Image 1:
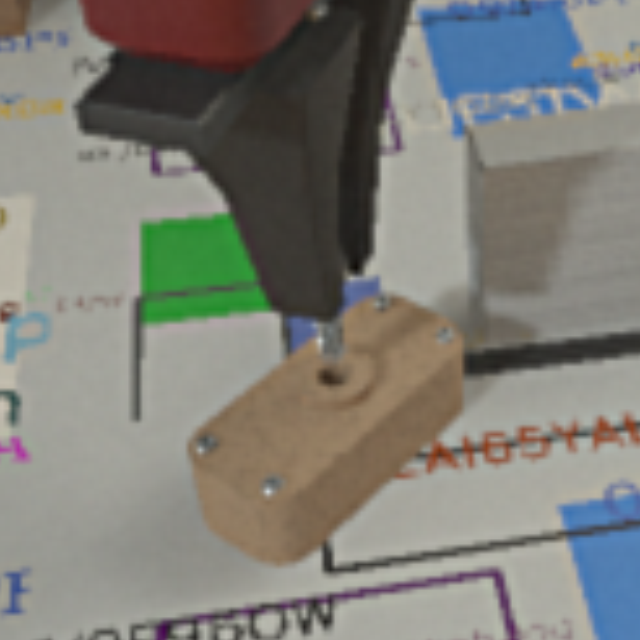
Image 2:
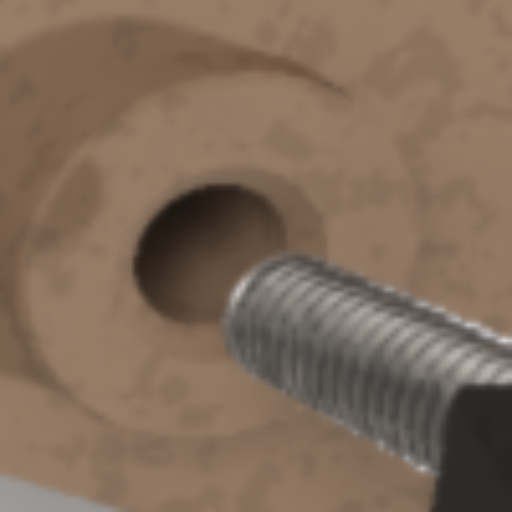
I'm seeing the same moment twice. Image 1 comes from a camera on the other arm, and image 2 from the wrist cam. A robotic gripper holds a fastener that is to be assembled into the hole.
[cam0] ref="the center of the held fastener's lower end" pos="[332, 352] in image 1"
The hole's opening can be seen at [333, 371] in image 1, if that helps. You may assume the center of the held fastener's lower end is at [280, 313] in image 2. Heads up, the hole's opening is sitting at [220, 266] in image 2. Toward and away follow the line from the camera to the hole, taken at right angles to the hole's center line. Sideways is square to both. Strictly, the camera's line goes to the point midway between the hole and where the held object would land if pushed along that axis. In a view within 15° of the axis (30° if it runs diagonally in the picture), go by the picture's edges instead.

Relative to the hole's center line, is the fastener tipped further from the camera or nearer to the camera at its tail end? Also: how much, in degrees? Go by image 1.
nearer, 13 degrees
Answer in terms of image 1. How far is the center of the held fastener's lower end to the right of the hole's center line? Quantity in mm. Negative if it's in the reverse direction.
0.3
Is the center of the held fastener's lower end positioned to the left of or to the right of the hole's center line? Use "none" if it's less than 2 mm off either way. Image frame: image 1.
none
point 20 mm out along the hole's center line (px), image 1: [325, 305]
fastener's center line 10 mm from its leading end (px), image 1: [329, 327]
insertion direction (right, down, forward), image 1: [-0.04, 0.73, 0.68]
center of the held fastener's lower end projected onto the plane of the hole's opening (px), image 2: [227, 257]
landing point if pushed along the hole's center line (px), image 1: [334, 372]
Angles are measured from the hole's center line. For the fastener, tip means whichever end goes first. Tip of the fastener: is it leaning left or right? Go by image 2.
Left.
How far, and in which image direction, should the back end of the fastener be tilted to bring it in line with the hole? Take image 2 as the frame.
13° to the left
